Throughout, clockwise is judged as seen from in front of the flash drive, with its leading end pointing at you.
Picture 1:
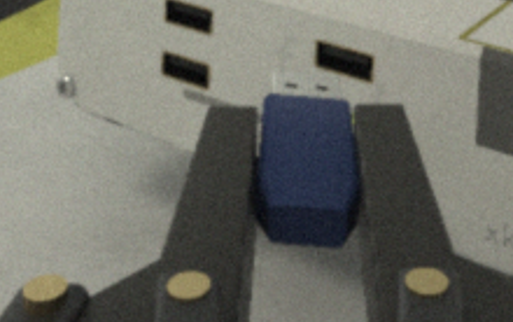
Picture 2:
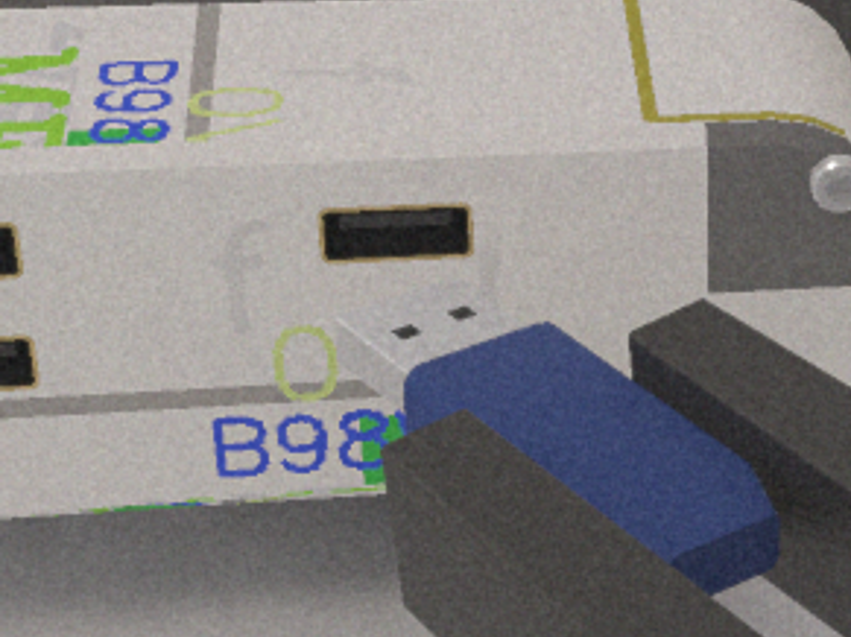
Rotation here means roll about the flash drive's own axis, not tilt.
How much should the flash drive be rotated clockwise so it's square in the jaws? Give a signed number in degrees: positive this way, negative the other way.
6
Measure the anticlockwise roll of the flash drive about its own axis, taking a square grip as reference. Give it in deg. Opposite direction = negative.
6
